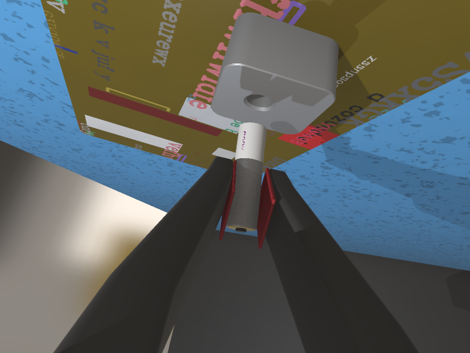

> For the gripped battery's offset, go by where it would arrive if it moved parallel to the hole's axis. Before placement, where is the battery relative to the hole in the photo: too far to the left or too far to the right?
It's too far to the left.

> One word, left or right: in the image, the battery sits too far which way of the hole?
left

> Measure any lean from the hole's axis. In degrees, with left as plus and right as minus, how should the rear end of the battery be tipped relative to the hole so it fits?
+4°
